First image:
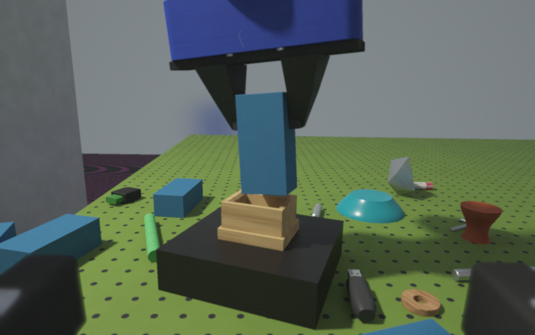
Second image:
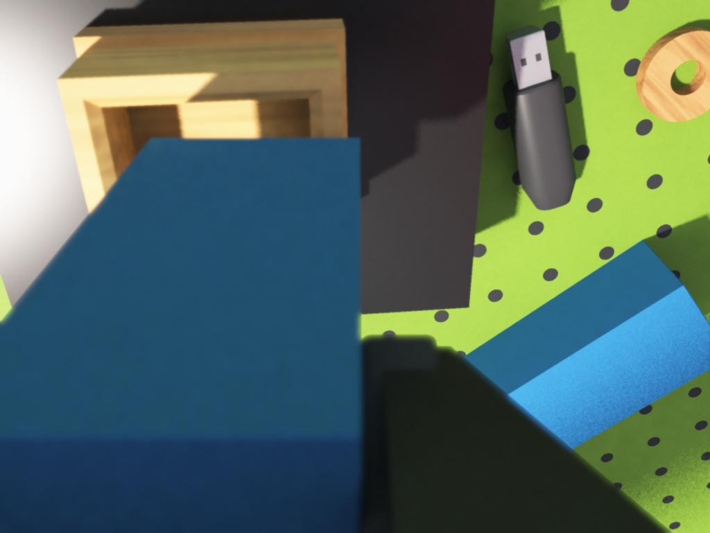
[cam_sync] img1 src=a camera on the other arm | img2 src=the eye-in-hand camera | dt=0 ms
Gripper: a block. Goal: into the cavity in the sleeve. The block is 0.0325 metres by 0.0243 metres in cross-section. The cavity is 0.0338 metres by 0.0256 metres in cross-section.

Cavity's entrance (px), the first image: [260, 198]
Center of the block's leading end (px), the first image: [269, 190]
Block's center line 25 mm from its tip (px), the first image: [268, 155]
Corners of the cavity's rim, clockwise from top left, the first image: [231, 200], [246, 190], [288, 196], [277, 207]
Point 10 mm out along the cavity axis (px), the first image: [260, 184]
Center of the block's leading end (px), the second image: [261, 208]
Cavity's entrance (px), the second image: [214, 179]
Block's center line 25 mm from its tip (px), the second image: [237, 286]
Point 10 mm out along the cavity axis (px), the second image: [209, 205]
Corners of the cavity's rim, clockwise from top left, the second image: [98, 110], [310, 102], [317, 239], [128, 249]
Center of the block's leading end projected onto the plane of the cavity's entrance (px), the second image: [262, 189]
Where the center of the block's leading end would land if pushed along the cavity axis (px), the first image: [269, 200]
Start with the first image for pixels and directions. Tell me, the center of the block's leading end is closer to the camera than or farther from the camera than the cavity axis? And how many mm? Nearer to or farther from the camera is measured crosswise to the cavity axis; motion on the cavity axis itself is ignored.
5 mm closer
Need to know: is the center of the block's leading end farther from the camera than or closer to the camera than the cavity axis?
Closer
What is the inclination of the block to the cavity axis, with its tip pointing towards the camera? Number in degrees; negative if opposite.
4
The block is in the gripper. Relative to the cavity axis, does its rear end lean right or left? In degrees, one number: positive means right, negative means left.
-4
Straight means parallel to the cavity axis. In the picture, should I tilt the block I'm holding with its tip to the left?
Yes
